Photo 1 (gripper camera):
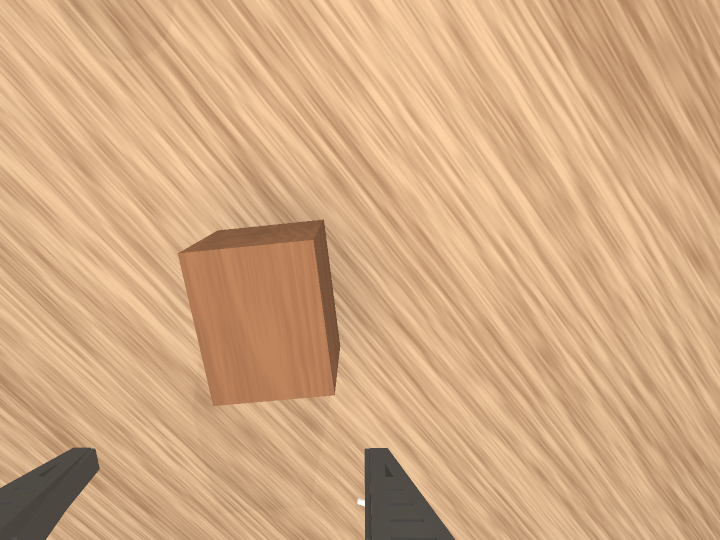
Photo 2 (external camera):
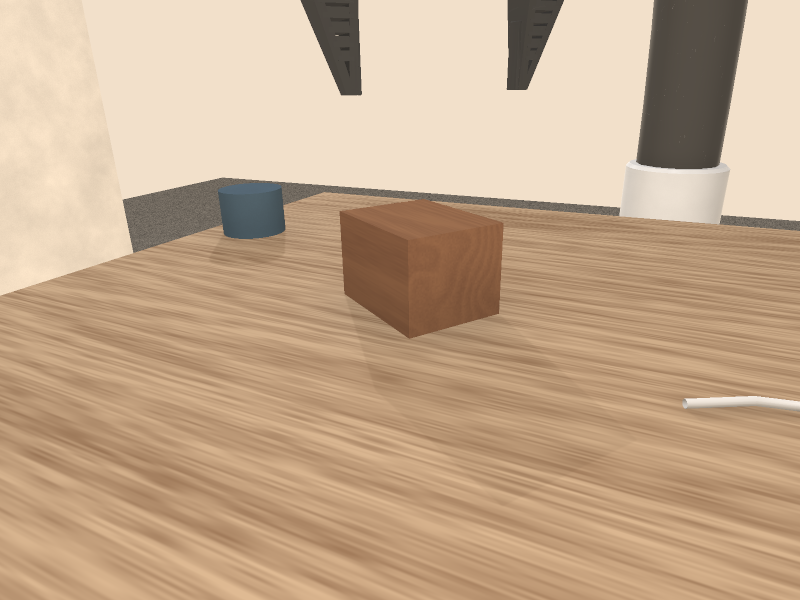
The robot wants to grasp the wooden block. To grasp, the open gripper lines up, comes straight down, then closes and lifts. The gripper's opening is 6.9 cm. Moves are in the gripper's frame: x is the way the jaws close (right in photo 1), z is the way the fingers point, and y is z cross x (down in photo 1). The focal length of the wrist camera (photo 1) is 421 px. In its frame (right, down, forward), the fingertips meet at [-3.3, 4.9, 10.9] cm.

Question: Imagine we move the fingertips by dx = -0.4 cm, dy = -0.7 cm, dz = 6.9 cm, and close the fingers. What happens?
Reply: It's held firmly, and lifts cleanly.

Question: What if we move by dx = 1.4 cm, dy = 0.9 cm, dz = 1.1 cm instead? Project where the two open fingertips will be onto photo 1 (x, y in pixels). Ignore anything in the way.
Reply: [175, 455] and [412, 455]

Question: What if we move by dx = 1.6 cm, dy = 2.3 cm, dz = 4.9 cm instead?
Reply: [227, 418] and [407, 418]
